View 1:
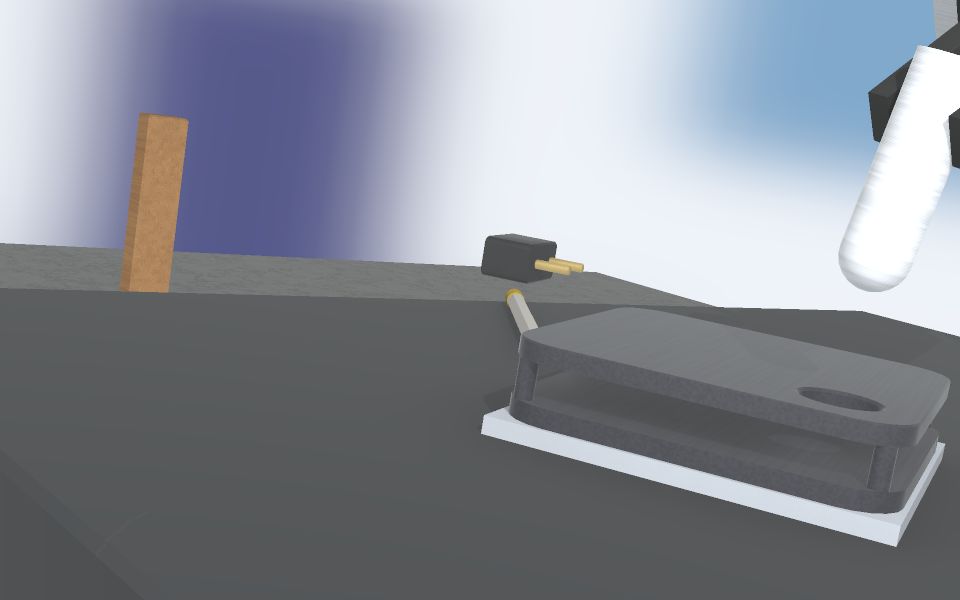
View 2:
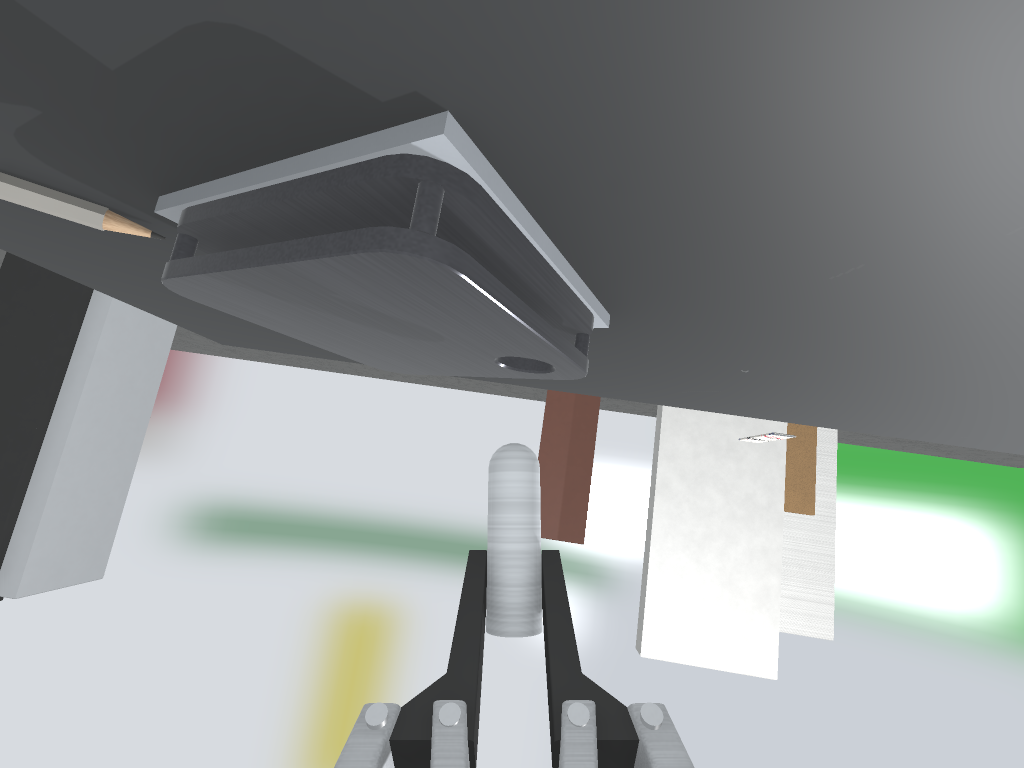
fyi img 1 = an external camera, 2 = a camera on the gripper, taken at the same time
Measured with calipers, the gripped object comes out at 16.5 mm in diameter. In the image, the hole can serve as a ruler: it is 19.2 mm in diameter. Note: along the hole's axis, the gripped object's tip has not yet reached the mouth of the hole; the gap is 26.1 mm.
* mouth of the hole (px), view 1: [840, 398]
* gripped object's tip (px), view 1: [862, 289]
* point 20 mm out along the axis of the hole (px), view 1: [857, 315]
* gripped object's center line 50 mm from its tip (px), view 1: [946, 78]
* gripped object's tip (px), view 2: [514, 443]
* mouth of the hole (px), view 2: [524, 365]
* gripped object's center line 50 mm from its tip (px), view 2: [514, 612]
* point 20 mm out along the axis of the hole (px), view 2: [516, 424]
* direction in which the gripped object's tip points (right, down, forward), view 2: [0.00, -0.96, 0.27]
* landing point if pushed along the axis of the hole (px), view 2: [525, 365]
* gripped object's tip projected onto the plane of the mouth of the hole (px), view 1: [839, 399]
